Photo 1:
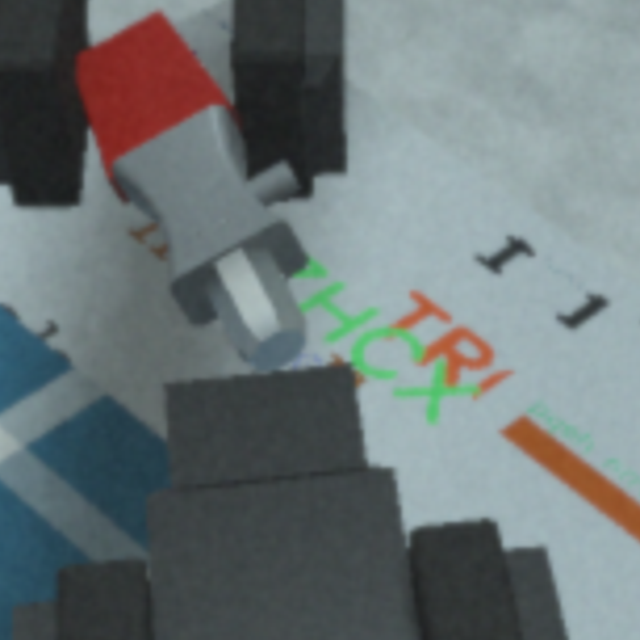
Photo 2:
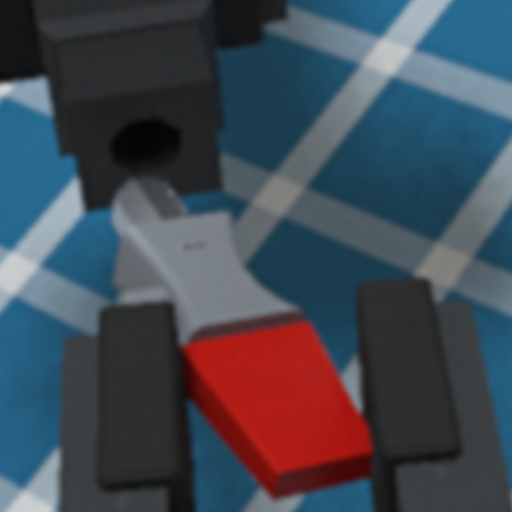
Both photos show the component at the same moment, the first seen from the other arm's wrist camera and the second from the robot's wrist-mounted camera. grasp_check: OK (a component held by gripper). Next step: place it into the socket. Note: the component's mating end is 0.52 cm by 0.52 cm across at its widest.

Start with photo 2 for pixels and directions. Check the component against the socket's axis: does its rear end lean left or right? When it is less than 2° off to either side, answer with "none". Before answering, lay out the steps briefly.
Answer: Tip at (136, 197)
30 mm back along its center line: (307, 445)
If it were straight, that would be at (186, 486)
The difference has a component of 126.4 px right
At about 14.5 px/mm, that's 126.4 / 14.5 = 8.7 mm
Its rear end leans asin(8.7 / 30) = 17° that way, so its tip points left
Final answer: right
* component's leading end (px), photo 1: (279, 350)
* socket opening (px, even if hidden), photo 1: (264, 429)
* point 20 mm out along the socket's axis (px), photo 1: (240, 207)
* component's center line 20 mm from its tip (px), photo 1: (178, 155)
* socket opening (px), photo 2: (146, 147)
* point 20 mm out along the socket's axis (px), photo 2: (177, 316)
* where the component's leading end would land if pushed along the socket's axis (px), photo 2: (127, 148)
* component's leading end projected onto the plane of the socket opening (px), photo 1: (287, 424)
